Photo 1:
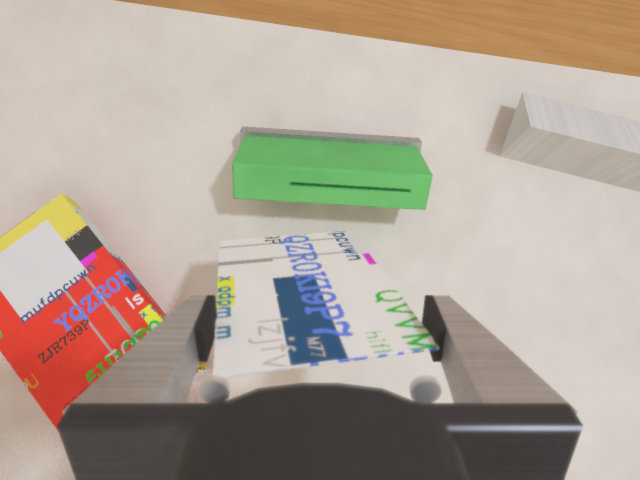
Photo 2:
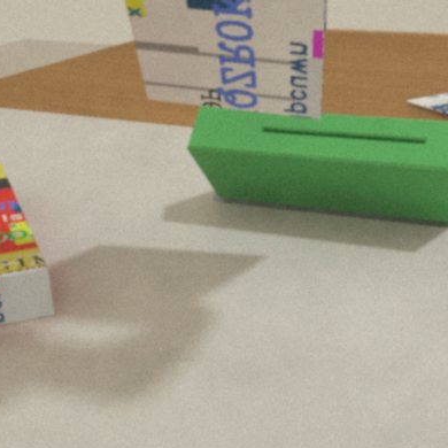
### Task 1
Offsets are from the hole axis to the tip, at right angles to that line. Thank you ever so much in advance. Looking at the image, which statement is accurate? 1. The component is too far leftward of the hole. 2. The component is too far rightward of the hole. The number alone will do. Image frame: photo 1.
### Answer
1
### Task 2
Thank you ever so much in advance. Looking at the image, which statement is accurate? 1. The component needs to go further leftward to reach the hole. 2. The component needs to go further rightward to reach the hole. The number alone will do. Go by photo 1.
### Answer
2
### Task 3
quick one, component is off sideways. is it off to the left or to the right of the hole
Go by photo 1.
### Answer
to the left
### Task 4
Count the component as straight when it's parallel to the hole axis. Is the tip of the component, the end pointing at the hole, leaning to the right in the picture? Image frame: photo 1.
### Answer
No
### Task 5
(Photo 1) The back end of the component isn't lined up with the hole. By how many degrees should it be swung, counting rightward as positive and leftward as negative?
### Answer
-11°
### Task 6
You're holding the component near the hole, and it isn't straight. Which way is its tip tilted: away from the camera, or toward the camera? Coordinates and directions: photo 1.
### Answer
away
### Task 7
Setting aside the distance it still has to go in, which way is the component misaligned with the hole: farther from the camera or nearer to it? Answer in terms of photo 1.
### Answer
Farther
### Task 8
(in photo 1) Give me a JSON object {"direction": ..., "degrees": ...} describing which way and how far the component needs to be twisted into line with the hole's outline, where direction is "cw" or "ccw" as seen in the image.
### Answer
{"direction": "cw", "degrees": 4}
